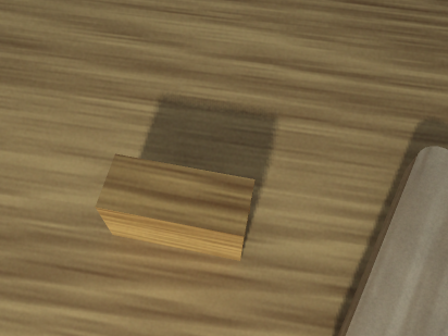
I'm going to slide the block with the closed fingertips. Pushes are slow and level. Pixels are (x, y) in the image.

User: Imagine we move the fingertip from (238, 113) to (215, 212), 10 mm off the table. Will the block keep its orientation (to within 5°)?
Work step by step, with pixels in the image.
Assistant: In the image, it goes mostly down.
The center of mass is at (179, 208). Projected to the push's height, it's at (180, 213).
The push's line passes right of the center of mass.
Pushing down, right of the center of mass, turns it clockwise.
Answer: No.
